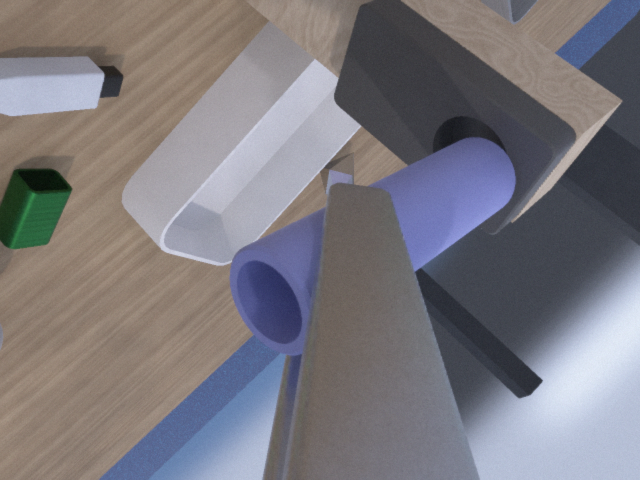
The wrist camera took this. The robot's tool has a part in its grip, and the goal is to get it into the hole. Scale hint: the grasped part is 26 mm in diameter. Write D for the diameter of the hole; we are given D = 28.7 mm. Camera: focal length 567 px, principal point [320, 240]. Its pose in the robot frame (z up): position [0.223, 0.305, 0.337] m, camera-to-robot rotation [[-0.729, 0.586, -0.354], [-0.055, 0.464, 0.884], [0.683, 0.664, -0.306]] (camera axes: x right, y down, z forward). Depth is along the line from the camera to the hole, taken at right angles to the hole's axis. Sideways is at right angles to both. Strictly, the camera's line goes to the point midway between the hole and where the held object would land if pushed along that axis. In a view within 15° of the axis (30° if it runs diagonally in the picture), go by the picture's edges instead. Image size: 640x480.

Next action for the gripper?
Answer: Swing the part's back end 3.4 degrees toward the bottom of the picture and 10.5 degrees to the far side, pivoting on its tip. Shift the part 6 mm toward the top of the picture. Then guide it straight in.
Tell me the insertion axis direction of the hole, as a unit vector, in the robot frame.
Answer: [-0.98, 0.21, 0.00]
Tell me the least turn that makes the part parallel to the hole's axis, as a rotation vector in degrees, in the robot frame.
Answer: [0, 0, 11]
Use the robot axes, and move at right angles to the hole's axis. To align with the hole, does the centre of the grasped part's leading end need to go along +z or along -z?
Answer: -z
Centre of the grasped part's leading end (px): [476, 176]
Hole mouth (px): [468, 157]
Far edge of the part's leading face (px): [449, 195]
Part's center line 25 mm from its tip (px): [437, 200]
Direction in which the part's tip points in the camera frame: [0.65, -0.36, 0.67]
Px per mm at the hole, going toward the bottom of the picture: 3.0
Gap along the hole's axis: 3 mm
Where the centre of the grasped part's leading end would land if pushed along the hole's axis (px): [481, 173]
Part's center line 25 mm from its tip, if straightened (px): [431, 211]
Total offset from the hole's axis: 7 mm
